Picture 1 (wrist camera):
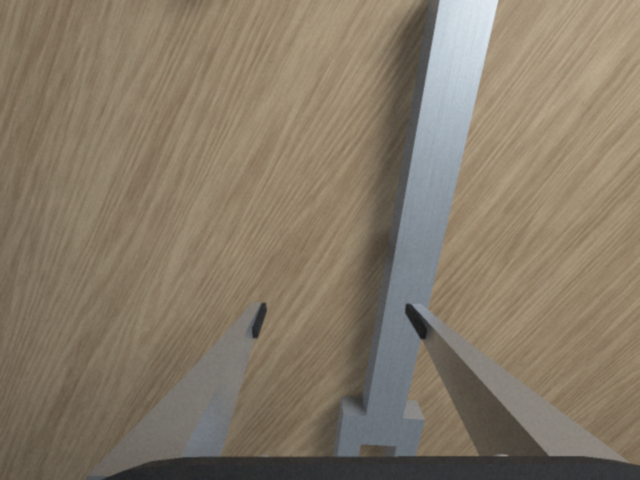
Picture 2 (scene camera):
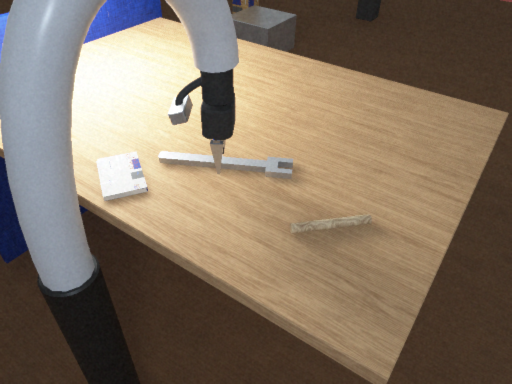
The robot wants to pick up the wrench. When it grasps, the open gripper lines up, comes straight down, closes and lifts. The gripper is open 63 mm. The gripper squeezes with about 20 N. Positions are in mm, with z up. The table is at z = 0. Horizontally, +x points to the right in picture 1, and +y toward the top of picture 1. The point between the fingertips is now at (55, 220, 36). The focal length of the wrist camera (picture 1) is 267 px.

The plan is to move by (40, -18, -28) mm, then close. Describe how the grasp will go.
It's held firmly, and lifts cleanly.

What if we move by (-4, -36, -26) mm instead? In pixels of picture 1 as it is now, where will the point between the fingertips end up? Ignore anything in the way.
(324, 339)

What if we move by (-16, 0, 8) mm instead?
(299, 316)
